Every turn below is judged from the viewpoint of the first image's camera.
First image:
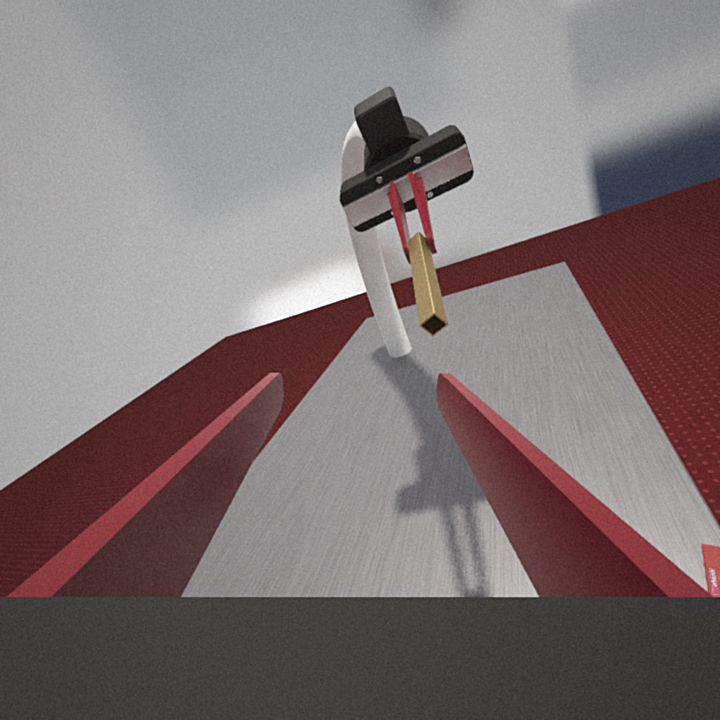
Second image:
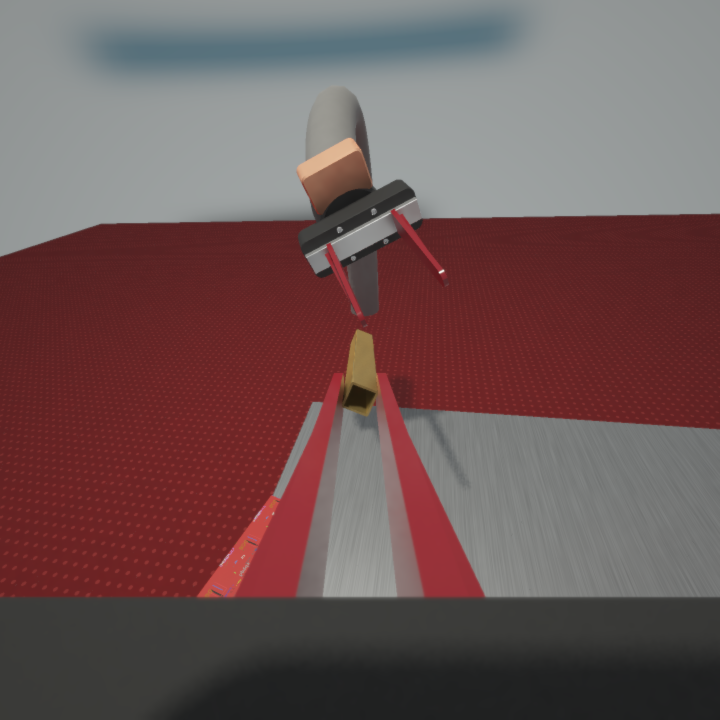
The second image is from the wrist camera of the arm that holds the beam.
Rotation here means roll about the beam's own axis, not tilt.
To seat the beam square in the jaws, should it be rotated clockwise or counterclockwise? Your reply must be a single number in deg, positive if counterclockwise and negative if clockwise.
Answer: -22
